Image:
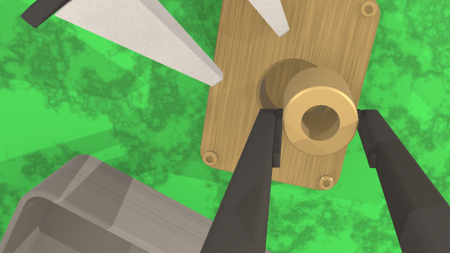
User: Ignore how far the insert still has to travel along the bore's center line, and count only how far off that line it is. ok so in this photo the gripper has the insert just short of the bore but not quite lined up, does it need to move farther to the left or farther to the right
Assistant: farther to the left

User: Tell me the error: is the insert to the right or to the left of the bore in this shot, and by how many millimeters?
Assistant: To the right, 10.0 millimeters

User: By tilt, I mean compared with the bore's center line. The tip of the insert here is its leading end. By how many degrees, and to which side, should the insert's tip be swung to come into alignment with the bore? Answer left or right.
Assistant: 4 degrees, right

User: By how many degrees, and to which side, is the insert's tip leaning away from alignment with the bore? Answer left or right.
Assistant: 4 degrees, left

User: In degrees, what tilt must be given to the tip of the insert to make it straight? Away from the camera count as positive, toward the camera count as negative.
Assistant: +3°

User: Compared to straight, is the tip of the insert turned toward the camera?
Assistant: Yes

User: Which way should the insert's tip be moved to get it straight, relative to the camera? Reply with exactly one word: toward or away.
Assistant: away
